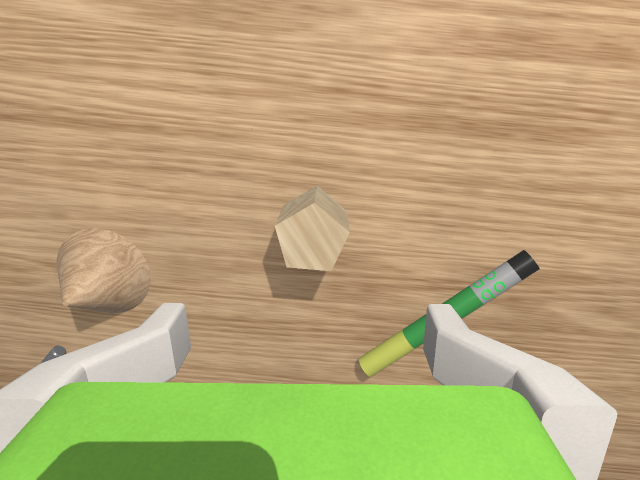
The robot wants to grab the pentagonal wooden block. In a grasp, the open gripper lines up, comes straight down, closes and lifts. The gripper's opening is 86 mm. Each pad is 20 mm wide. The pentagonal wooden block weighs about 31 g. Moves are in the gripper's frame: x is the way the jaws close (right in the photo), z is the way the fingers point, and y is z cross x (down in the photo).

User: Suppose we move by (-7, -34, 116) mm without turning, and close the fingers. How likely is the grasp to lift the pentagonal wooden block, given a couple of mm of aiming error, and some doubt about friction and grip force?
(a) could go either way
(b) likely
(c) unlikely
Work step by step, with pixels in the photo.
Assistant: Open fingertips: (233, 172) and (376, 171)
Their height above the table: 20 mm
Way in: clear.
Between the pads: nothing. They close 3 mm to the side of it.
Answer: c

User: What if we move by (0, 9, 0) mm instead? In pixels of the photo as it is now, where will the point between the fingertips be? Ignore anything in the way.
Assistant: (306, 349)

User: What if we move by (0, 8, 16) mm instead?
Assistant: (308, 323)

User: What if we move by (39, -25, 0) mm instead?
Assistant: (420, 264)

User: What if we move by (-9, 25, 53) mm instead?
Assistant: (294, 312)
